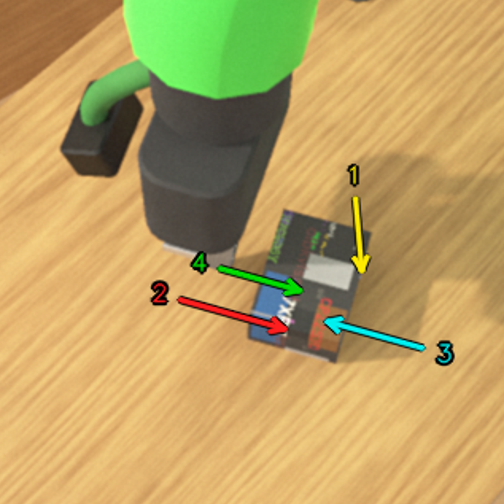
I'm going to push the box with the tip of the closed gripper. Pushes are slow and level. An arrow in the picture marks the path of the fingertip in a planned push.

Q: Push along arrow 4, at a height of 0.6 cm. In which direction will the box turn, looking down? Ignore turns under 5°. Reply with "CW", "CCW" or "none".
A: none
